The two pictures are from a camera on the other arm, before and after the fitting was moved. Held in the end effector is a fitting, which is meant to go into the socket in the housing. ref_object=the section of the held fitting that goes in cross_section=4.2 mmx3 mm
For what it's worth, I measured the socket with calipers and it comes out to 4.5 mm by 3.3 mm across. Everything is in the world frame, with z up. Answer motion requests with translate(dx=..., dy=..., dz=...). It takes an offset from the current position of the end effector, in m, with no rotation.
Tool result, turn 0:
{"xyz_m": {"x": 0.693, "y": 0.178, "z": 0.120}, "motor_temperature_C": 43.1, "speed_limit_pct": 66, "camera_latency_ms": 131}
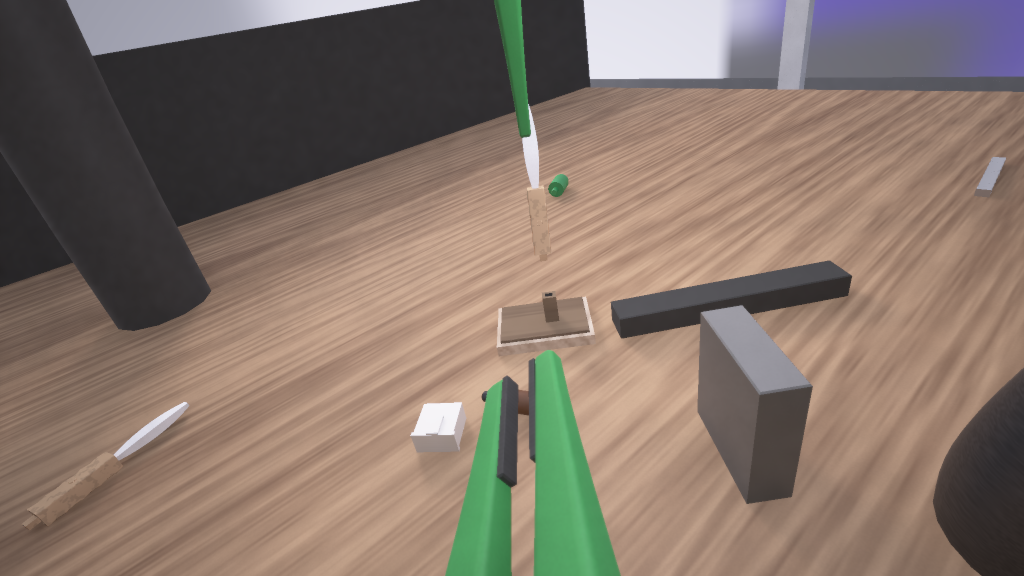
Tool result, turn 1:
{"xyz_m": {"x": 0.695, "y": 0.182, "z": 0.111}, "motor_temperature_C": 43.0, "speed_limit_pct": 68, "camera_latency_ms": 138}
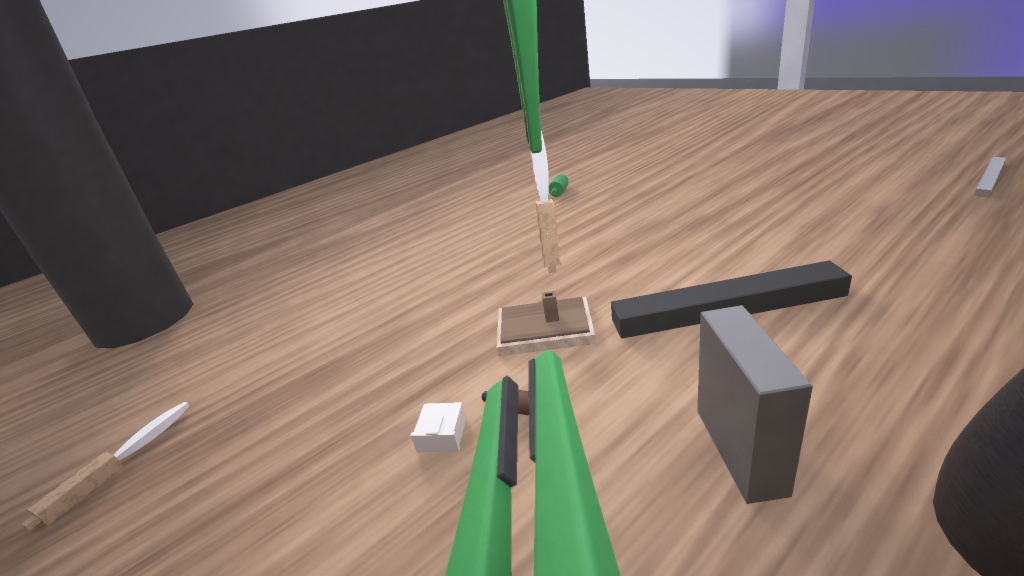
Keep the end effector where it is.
translate(dx=0.000, dy=0.000, dz=0.000)
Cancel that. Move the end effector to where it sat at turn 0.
translate(dx=-0.002, dy=-0.004, dz=0.009)
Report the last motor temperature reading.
43.0 C
